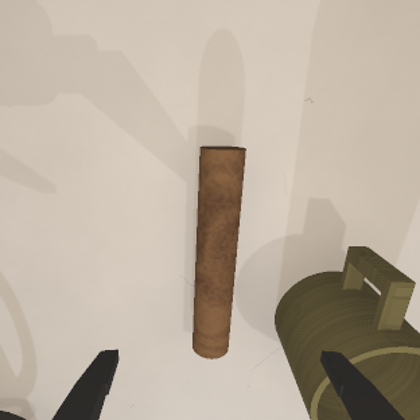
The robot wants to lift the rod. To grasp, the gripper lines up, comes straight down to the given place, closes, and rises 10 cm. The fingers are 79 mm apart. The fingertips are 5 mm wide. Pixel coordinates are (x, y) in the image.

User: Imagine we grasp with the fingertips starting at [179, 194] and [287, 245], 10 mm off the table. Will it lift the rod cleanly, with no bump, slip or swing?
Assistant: Yes.
